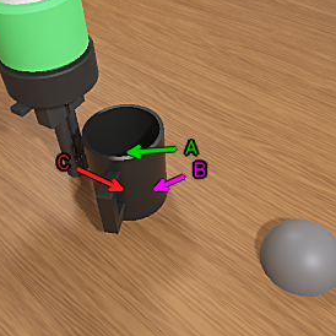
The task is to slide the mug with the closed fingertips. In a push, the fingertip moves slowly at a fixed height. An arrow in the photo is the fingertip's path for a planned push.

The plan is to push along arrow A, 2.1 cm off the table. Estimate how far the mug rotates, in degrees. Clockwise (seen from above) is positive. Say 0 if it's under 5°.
-30

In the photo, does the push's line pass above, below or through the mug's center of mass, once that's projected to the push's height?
Above it

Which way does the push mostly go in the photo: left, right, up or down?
left

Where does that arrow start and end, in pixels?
From [174, 149] to [129, 152]
